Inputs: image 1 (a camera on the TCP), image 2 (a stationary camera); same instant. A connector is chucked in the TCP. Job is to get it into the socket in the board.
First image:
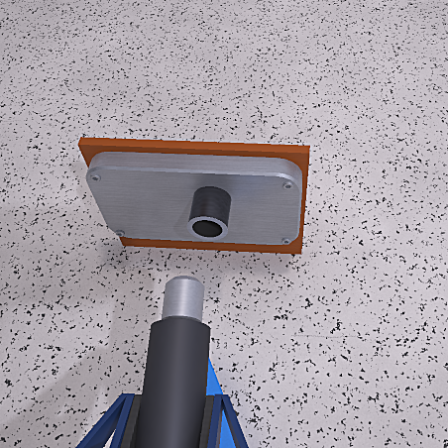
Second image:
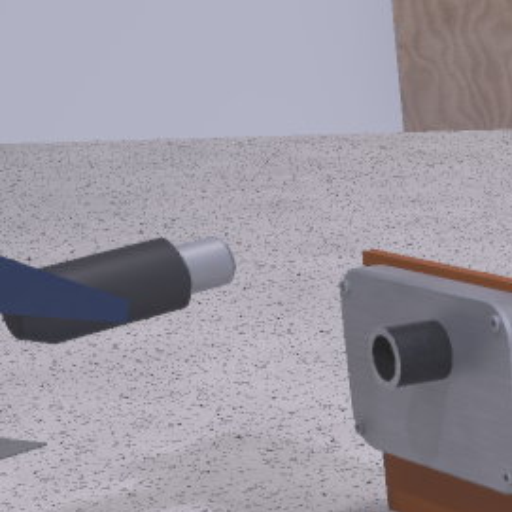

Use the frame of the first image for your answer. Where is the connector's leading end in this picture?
[185, 280]

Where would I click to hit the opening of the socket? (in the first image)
[207, 228]

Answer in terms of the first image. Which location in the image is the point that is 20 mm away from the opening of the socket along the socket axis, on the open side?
[199, 274]

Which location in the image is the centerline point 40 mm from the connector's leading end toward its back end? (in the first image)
[170, 429]

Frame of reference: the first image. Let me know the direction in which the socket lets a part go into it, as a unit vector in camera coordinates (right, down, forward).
[0.06, -0.80, 0.60]

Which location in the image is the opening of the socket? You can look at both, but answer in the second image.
[384, 358]

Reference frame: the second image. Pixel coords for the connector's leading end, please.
[226, 258]

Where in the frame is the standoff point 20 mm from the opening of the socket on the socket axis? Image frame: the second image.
[310, 370]

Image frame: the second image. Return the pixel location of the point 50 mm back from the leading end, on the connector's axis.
[20, 313]

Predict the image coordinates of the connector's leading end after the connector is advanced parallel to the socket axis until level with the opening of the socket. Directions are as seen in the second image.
[376, 240]

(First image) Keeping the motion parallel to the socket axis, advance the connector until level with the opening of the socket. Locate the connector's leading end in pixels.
[204, 179]

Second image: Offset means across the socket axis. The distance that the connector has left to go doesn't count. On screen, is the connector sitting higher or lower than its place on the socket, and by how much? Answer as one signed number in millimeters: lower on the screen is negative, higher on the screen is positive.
+28.5 mm

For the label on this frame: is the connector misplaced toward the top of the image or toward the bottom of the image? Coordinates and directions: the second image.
Top

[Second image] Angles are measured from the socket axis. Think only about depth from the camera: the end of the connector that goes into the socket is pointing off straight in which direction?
Away from the camera

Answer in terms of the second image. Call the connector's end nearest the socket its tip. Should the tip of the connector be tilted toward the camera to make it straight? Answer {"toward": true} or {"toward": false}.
{"toward": true}

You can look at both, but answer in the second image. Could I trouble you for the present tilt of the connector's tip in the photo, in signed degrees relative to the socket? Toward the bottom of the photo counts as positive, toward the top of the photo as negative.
-7.3°

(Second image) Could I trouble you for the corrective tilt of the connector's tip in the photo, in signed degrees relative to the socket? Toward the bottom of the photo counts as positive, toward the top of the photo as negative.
+7.3°

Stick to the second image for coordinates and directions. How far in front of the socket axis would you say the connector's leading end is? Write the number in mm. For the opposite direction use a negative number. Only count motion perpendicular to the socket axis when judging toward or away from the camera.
7.5

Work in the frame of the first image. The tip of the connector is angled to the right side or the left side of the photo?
It is angled to the left side.
